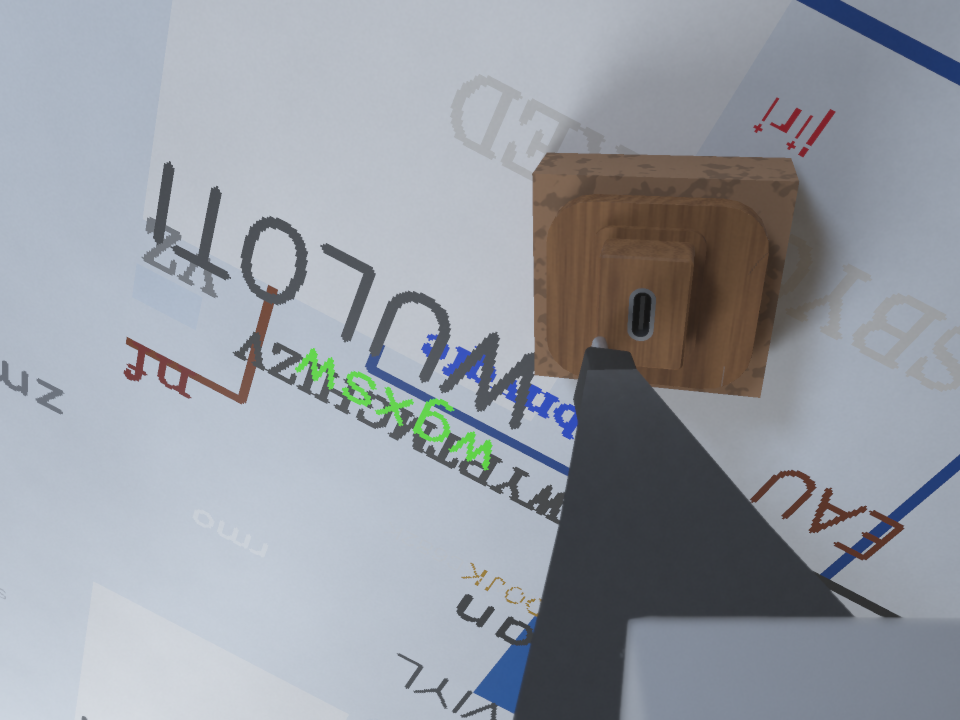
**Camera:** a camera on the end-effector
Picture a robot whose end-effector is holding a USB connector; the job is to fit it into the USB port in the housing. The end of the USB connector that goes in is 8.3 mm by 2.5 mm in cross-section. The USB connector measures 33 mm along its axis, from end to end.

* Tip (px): (595, 355)
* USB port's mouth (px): (641, 315)
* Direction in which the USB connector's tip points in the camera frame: [0.00, -0.51, 0.86]
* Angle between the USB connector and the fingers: 3°
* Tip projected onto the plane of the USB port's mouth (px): (597, 349)
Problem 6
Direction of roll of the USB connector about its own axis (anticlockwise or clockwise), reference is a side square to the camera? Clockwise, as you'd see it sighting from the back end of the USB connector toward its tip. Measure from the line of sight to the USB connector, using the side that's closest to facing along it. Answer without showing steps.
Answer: Clockwise
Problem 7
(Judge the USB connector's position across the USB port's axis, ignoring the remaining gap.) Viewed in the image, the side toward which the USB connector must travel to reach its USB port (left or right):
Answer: Right
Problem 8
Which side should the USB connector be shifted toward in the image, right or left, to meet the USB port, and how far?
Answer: Right, 6.3 mm
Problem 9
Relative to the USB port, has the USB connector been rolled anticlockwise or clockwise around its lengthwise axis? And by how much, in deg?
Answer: 11° clockwise
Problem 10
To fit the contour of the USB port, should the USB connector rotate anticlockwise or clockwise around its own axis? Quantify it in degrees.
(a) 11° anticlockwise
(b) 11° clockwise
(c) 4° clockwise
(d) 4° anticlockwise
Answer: a
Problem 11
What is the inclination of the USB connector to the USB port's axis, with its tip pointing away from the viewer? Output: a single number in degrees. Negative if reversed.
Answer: 3
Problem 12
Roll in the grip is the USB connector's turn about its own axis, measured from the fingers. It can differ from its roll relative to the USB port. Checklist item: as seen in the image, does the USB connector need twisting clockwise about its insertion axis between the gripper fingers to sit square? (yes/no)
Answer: No
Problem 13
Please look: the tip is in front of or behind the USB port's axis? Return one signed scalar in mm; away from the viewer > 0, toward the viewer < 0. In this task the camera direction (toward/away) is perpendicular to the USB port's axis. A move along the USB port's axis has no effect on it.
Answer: 8.8
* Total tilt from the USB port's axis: 15°
